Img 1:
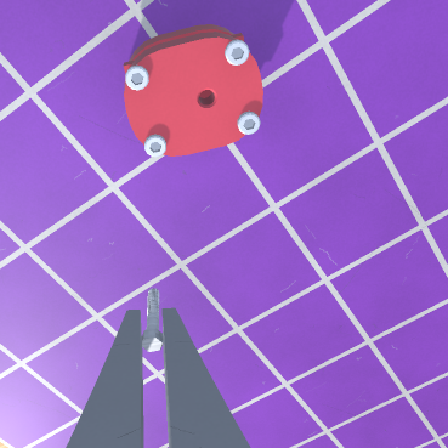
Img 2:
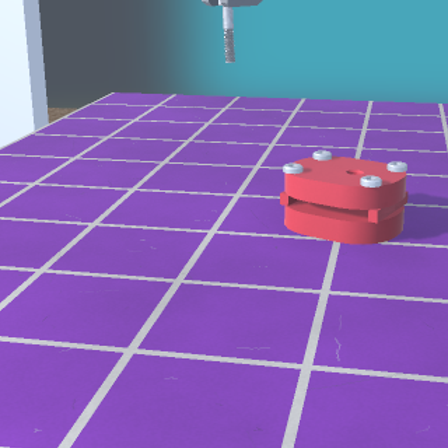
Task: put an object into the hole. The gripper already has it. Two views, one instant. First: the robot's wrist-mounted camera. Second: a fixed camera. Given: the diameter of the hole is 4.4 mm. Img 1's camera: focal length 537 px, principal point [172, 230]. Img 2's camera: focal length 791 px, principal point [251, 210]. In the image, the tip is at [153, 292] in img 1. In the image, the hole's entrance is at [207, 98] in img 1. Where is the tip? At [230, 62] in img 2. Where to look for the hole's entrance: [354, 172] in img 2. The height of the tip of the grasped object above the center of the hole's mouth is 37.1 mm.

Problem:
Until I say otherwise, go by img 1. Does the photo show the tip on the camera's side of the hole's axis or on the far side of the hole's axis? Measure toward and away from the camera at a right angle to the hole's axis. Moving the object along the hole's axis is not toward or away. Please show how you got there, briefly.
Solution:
Img 1: tip at [153, 292], hole at [207, 98]
Img 2: tip at [230, 62], hole at [354, 172]
Let g be the gap along the axis, d the offset away from img 1's camera, and s the offset to the right in img 1
s ≈ -22.2 mm
In img 1 it looks 39.9 mm out along the axis: 0.32 g + 0.92 d + 0.22 s = 39.9
In img 2 it looks 30.5 mm out along the axis: 0.96 g - 0.23 d - 0.13 s = 30.5
Solving: g = 37.3 mm, d = 35.7 mm
Final answer: Far side
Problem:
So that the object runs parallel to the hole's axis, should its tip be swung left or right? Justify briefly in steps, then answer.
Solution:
Tip at [153, 292]
10 mm back along its center line: [153, 318]
If it were straight, that would be at [154, 317]
The difference has a component of 1.9 px left
At about 4.17 px/mm, that's 1.9 / 4.17 = 0.5 mm
Its tail end leans asin(0.5 / 10) = 3° that way, so its tip points right
Final answer: Left
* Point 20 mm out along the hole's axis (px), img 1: [216, 122]
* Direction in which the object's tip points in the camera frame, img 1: [-0.01, -0.53, 0.85]
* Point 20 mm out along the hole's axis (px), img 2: [357, 110]
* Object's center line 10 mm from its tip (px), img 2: [228, 26]
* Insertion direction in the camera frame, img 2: [0.00, 0.95, 0.32]
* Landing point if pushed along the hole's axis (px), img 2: [231, 185]
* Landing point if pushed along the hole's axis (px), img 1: [150, 220]
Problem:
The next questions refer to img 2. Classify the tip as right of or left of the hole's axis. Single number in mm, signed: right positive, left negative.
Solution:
-38.4
